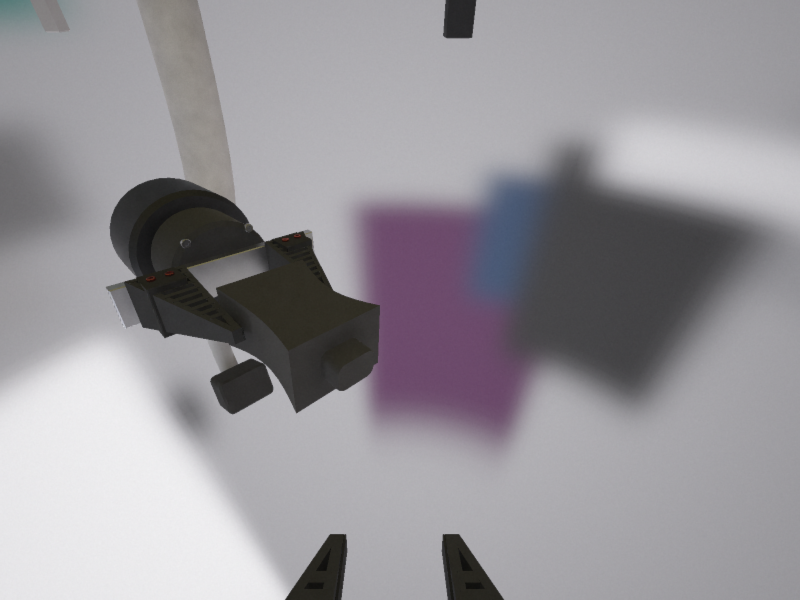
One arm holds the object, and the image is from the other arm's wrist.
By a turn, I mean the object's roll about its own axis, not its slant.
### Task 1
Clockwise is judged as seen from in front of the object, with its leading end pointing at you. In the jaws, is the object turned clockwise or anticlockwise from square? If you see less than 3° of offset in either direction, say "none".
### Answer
none

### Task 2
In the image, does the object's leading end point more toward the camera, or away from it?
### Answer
toward

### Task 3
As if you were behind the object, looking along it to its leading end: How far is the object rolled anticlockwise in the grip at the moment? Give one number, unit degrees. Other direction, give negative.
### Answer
1
